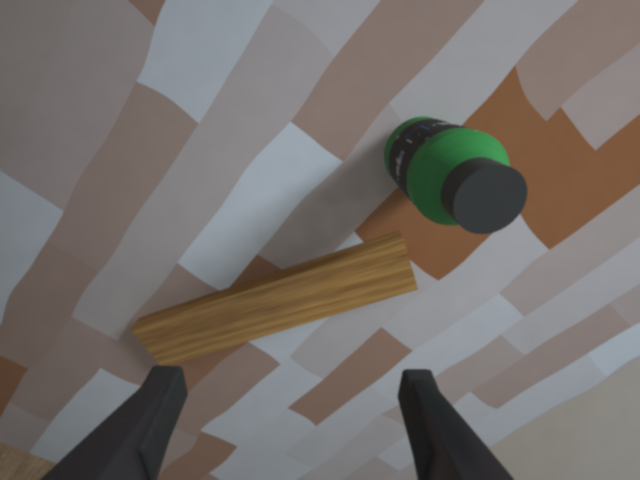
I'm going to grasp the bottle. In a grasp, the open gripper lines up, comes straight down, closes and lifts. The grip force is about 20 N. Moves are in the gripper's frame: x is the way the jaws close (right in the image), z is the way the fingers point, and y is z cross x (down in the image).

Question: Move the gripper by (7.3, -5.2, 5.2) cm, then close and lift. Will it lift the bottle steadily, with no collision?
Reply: Yes.
